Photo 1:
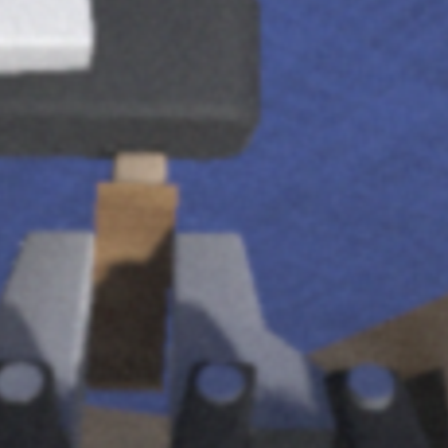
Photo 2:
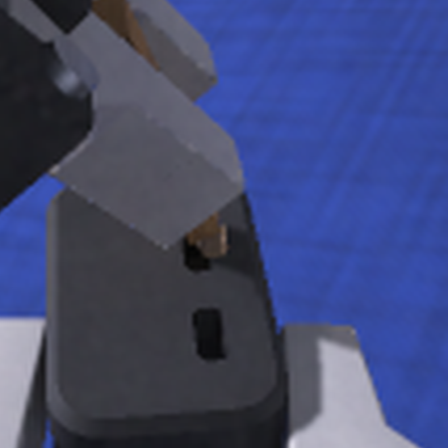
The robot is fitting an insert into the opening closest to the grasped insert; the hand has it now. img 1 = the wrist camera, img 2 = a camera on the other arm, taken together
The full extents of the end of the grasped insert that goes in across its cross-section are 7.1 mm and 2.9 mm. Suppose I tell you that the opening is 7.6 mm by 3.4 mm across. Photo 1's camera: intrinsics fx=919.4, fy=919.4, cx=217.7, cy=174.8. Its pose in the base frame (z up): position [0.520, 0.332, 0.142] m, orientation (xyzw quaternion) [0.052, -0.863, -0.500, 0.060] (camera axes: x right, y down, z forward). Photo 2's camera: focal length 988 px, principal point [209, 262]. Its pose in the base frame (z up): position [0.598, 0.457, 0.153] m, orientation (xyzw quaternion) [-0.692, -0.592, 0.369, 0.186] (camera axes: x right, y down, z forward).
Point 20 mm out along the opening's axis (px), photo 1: [129, 302]

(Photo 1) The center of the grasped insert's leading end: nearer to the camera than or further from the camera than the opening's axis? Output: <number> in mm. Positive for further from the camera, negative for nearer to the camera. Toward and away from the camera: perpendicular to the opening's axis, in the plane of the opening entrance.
2
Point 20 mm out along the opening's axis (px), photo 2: [200, 104]
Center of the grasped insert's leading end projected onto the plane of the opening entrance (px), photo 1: [139, 152]
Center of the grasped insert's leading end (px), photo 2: [212, 236]
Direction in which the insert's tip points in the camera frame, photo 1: [0.01, -0.85, 0.53]
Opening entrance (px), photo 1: [132, 149]
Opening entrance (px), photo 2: [197, 248]
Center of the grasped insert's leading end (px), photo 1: [139, 159]
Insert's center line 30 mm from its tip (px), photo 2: [115, 29]
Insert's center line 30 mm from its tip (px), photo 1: [125, 375]
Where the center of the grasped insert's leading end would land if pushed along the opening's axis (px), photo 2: [212, 242]
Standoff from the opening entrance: 1 mm

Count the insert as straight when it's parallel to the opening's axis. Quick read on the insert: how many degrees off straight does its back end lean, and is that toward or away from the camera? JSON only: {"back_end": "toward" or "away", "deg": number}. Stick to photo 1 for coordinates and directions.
{"back_end": "toward", "deg": 20}

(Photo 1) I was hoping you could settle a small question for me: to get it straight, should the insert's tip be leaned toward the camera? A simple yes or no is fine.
Yes
